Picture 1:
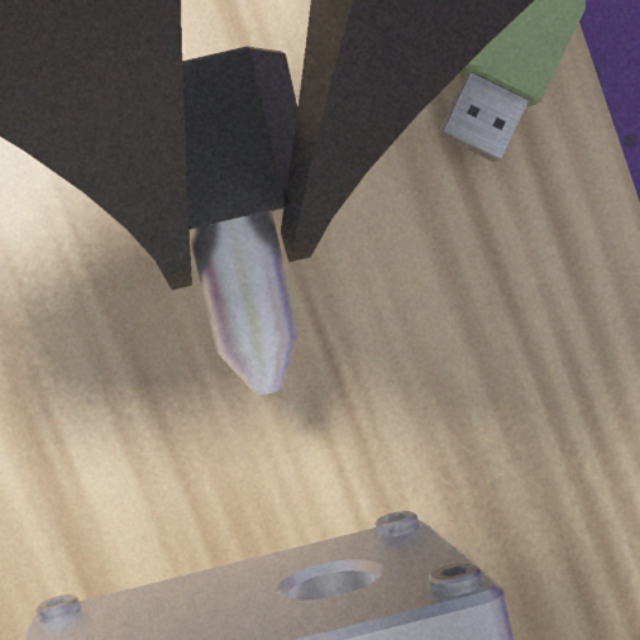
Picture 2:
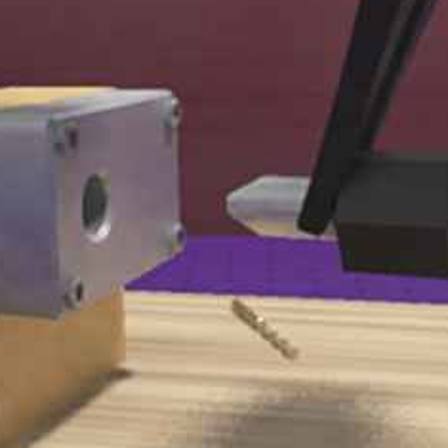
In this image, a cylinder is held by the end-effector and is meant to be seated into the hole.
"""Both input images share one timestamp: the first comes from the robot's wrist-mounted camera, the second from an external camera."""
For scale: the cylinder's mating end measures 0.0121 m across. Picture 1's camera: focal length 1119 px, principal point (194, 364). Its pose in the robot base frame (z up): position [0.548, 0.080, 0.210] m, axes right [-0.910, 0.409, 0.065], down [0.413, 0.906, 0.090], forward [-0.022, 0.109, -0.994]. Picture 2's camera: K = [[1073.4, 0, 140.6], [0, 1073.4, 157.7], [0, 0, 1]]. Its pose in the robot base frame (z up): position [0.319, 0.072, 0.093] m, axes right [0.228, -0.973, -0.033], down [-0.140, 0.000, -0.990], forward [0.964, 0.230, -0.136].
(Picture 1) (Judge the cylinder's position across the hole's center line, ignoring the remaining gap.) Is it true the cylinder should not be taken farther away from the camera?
No
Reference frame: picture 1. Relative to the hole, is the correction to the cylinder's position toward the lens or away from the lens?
Away from the lens
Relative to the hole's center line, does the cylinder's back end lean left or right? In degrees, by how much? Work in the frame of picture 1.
0 degrees
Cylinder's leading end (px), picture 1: (269, 391)
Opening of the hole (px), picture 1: (329, 578)
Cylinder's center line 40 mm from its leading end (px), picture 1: (205, 112)
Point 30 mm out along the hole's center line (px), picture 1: (284, 380)
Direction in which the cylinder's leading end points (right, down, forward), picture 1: [0.23, 0.97, 0.10]
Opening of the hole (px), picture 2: (98, 205)
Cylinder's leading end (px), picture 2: (229, 204)
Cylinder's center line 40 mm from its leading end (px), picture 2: (427, 213)
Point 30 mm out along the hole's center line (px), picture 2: (230, 211)
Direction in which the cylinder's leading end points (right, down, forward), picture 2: [-0.91, -0.03, 0.41]
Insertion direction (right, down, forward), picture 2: [-0.91, -0.03, 0.41]
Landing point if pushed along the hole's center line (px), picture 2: (103, 198)
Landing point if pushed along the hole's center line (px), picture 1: (313, 585)
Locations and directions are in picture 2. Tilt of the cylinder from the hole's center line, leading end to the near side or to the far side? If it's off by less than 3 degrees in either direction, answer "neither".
neither
